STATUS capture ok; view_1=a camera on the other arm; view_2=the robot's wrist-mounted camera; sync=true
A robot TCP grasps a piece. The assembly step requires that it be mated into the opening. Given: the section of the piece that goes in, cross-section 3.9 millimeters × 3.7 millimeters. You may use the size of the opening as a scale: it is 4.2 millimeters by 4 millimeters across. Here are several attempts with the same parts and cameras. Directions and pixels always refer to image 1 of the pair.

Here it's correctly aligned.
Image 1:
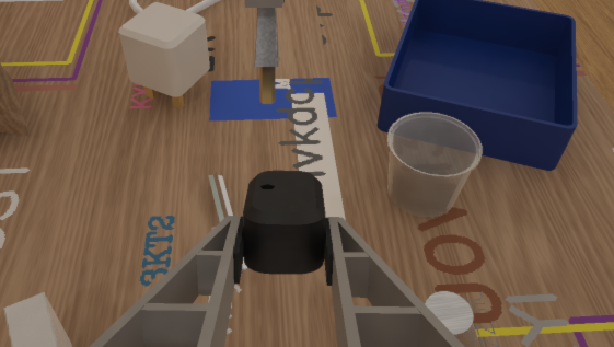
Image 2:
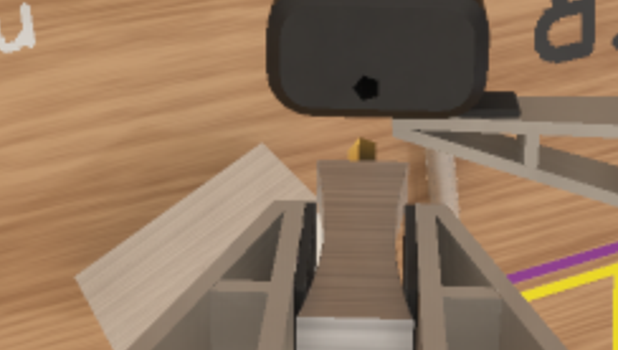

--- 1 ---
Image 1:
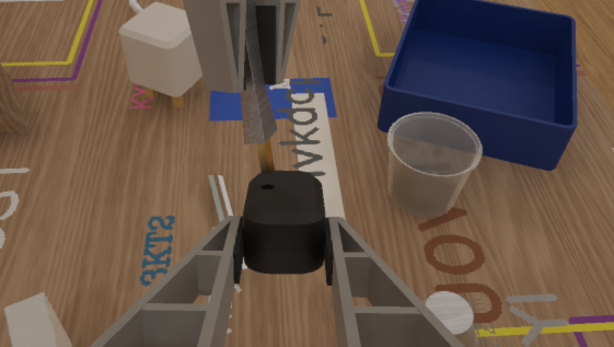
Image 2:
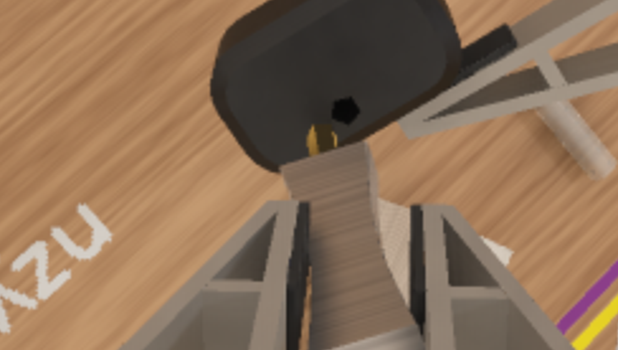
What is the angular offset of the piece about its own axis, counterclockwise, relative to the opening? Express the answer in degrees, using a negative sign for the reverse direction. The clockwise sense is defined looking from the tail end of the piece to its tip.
-16

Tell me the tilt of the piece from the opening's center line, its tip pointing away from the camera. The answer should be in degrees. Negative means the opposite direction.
+1

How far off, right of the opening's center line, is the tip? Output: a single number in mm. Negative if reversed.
0.0

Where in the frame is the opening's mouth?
(267, 187)

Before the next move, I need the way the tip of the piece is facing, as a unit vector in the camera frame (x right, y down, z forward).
[0.15, 0.93, 0.33]

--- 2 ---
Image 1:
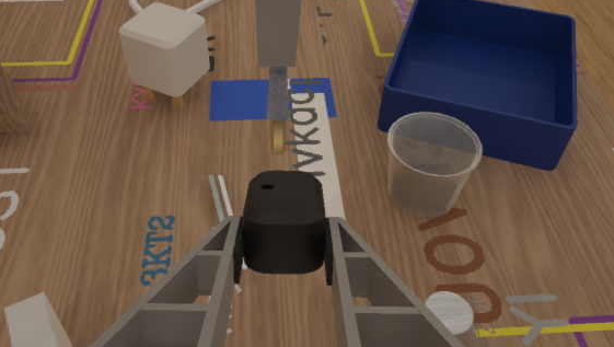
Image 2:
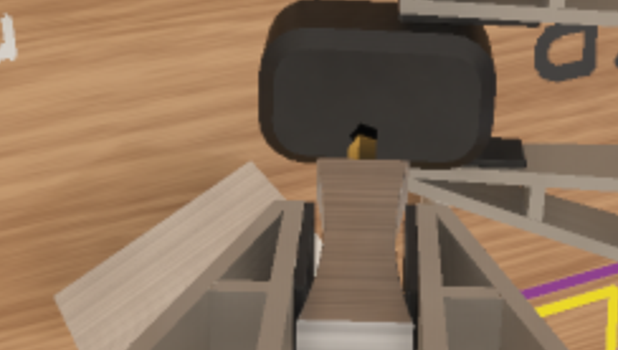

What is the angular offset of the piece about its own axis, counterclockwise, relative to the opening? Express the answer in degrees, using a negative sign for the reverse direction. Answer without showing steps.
+1

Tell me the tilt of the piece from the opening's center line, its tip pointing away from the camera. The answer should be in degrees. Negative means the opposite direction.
0

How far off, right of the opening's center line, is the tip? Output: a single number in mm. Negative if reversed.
+2.8

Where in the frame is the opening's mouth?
(267, 187)

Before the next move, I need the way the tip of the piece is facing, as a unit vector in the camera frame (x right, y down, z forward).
[-0.01, 0.95, 0.32]
